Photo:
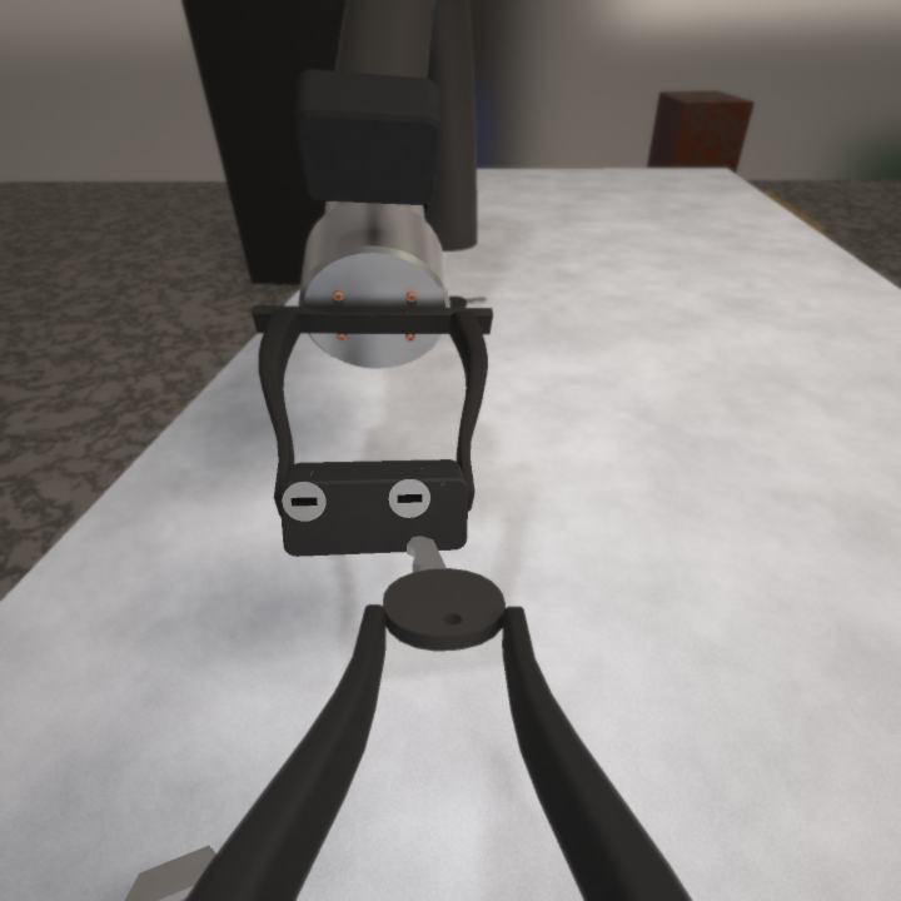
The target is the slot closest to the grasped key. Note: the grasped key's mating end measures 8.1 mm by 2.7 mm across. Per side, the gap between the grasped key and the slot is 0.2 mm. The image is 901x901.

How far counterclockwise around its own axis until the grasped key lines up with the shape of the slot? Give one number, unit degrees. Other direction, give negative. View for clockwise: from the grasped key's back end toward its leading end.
0
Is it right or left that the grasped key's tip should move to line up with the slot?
left
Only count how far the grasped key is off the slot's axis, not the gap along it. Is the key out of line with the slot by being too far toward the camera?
No
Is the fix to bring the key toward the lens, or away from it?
Toward the lens, 1.1 mm.
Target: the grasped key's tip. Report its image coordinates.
(417,540)
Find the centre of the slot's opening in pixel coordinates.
(409,498)
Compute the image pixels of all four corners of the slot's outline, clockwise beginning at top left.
(397,494), (422,494), (422,502), (397,503)
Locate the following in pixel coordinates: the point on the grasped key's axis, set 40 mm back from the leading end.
(450,620)
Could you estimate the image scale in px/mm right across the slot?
3.0
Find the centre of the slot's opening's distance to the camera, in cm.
18.6 cm
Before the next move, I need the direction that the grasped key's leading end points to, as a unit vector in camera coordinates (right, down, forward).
[-0.24, -0.29, 0.93]
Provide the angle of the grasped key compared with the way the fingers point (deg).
13°
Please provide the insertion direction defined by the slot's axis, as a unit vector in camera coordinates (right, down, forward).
[-0.12, -0.29, 0.95]
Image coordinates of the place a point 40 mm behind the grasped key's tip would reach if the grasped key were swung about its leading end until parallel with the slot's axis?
(428,622)
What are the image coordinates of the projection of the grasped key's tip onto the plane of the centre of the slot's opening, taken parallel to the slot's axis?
(412,501)
